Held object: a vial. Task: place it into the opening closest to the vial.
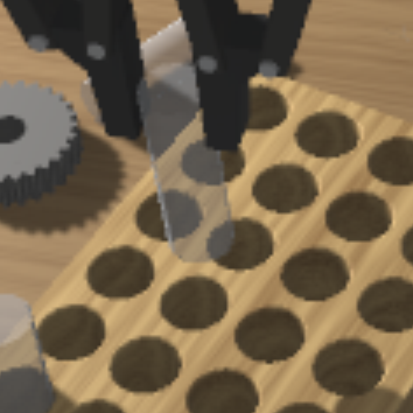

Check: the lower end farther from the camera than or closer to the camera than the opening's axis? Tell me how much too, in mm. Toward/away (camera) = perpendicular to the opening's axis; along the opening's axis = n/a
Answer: closer, 2 mm
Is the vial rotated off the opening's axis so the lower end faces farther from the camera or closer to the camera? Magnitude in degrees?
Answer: farther, 2.3°
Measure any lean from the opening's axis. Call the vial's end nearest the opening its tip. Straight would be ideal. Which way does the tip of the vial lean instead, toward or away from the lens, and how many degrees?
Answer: Away from the lens, 2.3°
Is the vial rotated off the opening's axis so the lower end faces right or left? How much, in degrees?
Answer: right, 1.2°
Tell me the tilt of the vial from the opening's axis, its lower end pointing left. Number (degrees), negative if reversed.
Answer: -1.2
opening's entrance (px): x=195, y=302
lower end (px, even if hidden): x=201, y=239
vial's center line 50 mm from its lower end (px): x=177, y=115
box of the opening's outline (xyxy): [161, 277, 229, 329]
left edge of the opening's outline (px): x=161, y=308
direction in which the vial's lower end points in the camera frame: [0.06, 0.63, 0.78]
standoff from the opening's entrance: 28 mm
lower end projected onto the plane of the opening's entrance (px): x=212, y=305
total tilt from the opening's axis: 2.6°
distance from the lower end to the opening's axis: 5 mm
